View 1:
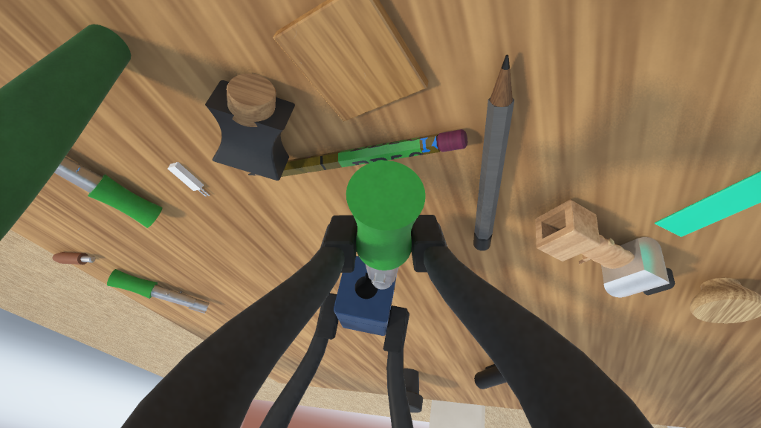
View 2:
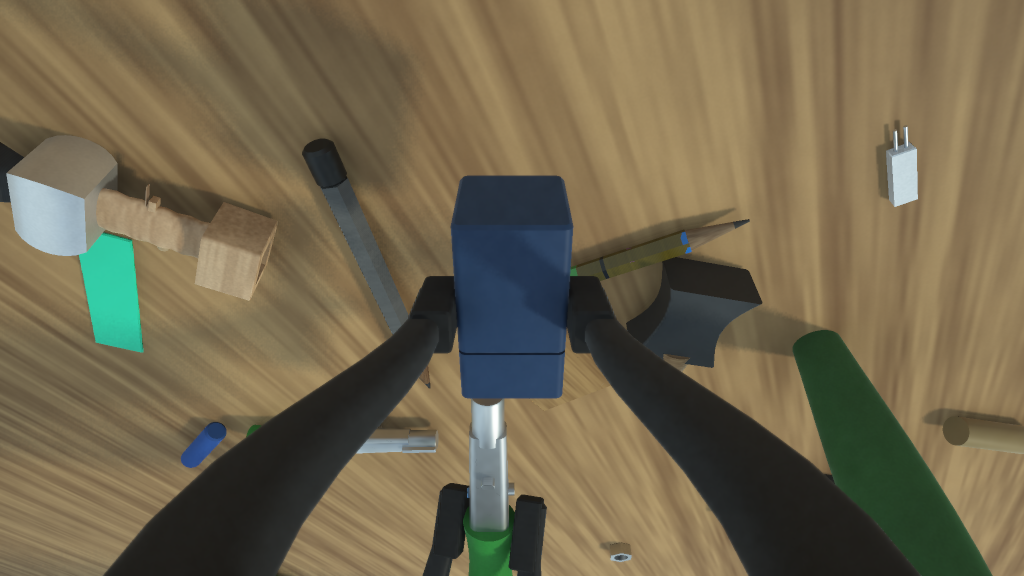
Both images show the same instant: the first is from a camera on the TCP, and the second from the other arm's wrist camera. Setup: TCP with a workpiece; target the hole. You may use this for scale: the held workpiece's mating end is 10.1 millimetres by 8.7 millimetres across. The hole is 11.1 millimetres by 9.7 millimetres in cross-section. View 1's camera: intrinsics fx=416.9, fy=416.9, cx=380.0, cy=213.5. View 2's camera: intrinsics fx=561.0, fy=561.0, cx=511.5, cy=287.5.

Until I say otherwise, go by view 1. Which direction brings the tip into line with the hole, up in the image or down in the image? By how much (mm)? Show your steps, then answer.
Tip at (382, 278), hole at (366, 287)
Gap along the axis ≈ 12.5 mm
Pushed straight in, it lands at (382, 286)
Its miss has a component of 1.3 px up in the image
Scale that way ≈ 2.36 px/mm
Offset = 1.3 / 2.36 = 0.6 mm
Answer: 0.6 mm down
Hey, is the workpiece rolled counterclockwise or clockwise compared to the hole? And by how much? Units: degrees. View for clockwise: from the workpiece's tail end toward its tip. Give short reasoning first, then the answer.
Across its tip, its midline runs from (372, 276) to (392, 280)
Matched to the hole, that would run from (372, 276) to (392, 280)
So it's rolled about 0°
Answer: 0 degrees
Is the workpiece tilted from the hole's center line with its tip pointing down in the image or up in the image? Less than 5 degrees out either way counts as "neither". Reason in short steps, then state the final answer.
Tip at (382, 278)
50 mm back along its center line: (383, 242)
If it were straight, that would be at (383, 233)
The difference has a component of 8.5 px down in the image
At about 3.36 px/mm, that's 8.5 / 3.36 = 2.5 mm
Its tail end leans asin(2.5 / 50) = 3° that way, so its tip points up in the image
Answer: neither
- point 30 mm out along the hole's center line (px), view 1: (364, 267)
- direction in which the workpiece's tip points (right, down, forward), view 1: [0.00, 0.35, 0.94]
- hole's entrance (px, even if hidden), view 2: (512, 362)
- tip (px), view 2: (487, 394)
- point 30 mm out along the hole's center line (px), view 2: (512, 446)
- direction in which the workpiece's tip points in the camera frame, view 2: [0.01, -0.87, -0.50]
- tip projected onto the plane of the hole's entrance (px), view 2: (486, 357)
